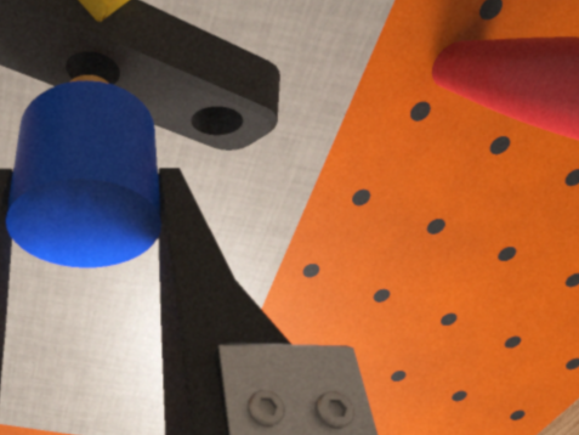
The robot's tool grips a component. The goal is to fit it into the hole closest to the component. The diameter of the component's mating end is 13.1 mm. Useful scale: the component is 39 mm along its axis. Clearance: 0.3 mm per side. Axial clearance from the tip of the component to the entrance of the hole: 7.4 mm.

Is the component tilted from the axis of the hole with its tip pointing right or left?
Left
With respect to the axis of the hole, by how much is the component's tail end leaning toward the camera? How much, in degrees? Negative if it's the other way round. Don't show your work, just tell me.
16
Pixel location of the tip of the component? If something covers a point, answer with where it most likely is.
x=88, y=96
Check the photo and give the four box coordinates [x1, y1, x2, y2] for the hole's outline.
[65, 51, 120, 88]
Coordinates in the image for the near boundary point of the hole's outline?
x=96, y=52
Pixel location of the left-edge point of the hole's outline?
x=65, y=65
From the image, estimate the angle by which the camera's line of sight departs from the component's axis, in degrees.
40°
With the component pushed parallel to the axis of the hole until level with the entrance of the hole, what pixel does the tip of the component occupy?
x=93, y=71
